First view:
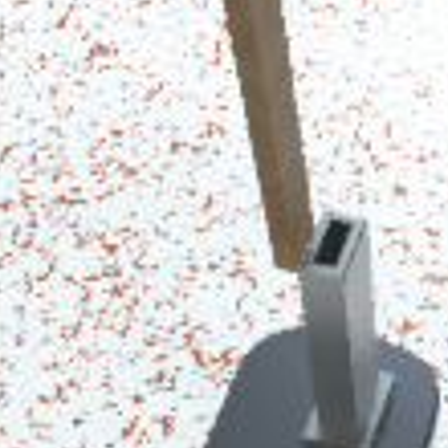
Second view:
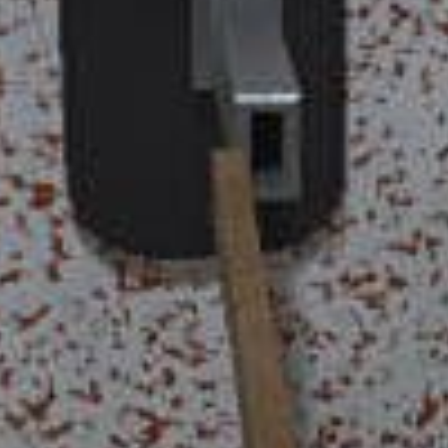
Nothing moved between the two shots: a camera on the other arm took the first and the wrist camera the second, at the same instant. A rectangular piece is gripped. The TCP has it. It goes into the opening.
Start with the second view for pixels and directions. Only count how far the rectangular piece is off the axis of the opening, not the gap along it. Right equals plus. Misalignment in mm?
-4.5 mm
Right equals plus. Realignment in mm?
4.5 mm
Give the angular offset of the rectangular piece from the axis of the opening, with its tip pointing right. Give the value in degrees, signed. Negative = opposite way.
1
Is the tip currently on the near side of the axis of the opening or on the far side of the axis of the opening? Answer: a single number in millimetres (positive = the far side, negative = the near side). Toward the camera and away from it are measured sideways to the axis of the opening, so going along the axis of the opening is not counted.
2.4
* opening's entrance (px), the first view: x=333, y=242
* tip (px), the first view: x=295, y=248
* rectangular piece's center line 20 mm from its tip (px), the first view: x=276, y=139
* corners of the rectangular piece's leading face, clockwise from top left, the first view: x=293, y=224, x=315, y=229, x=296, y=273, x=274, y=269
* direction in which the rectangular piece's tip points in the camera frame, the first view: [0.00, 0.51, 0.86]
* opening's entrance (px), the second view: x=268, y=149
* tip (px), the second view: x=228, y=186
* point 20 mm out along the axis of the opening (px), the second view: x=288, y=232
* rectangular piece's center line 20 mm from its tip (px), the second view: x=242, y=278
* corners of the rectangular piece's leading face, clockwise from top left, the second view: x=212, y=151, x=243, y=150, x=244, y=221, x=213, y=222
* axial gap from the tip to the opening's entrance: 1.2 mm
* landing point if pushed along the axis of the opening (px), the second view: x=227, y=182
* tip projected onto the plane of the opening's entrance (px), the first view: x=296, y=254
